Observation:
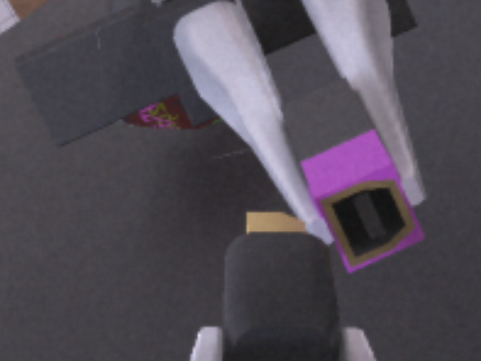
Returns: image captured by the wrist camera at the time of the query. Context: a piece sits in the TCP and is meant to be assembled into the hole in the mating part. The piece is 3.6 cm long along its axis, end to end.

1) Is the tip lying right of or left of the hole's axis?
left
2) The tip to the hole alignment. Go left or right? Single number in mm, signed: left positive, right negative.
-12.4
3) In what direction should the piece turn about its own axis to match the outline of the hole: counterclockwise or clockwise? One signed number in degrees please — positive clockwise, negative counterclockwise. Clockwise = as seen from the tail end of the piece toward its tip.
-24.8
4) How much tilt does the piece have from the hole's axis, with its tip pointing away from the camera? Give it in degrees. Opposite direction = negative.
3.1
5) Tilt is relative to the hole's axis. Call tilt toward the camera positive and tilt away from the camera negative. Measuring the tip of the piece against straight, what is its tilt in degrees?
-3.1°
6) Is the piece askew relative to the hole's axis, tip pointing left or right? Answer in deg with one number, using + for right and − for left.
5.1
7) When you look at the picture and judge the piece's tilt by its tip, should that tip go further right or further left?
The tip should go further left.
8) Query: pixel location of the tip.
[275, 241]
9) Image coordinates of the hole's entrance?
[370, 218]
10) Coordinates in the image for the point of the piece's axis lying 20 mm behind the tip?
[279, 309]
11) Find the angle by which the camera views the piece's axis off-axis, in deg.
22.7°
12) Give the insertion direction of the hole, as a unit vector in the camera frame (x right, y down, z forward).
[-0.13, -0.28, 0.95]
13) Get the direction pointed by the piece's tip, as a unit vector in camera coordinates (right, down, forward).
[-0.03, -0.27, 0.96]
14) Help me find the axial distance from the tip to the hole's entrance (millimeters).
4.7 mm
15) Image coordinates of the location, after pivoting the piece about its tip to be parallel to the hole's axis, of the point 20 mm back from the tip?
[296, 312]
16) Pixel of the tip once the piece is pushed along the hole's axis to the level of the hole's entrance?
[270, 226]
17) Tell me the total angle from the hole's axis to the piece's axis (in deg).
6.0°
